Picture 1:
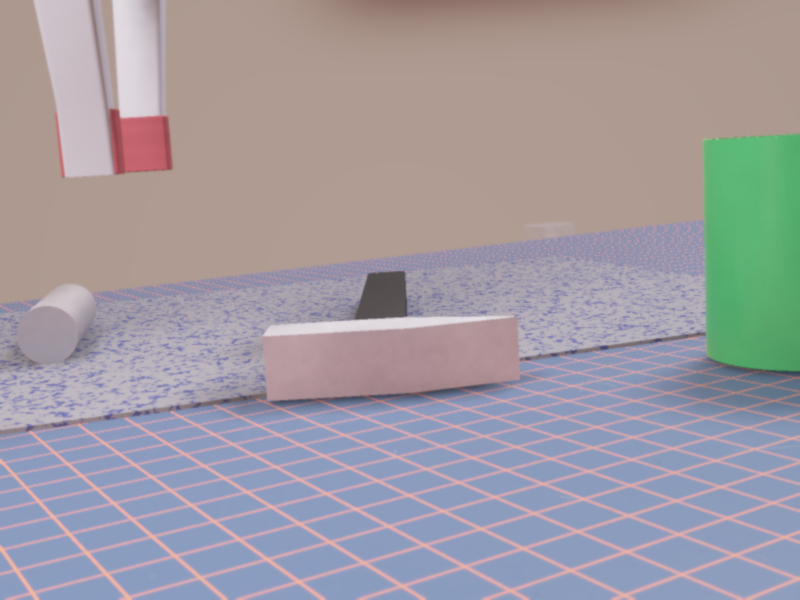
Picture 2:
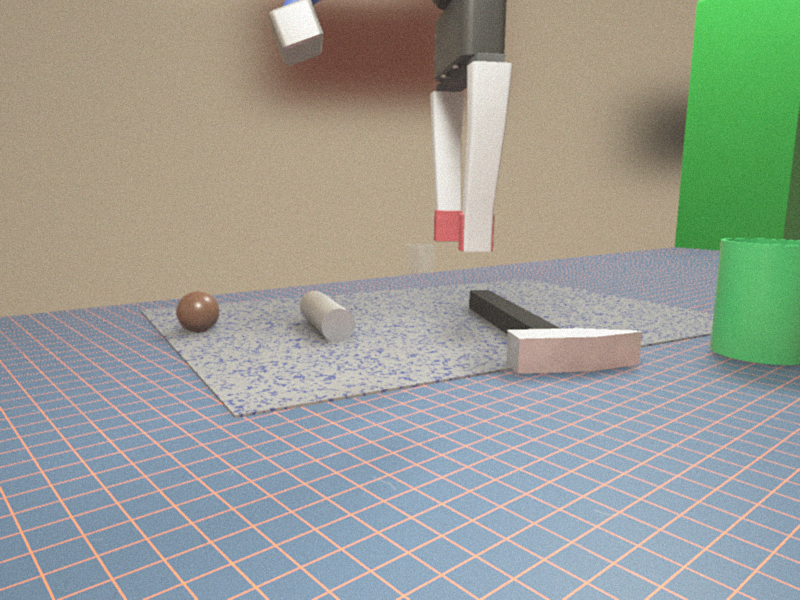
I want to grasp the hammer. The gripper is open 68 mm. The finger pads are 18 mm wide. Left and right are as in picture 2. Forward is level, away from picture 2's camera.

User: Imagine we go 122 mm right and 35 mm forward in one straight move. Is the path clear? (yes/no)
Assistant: yes
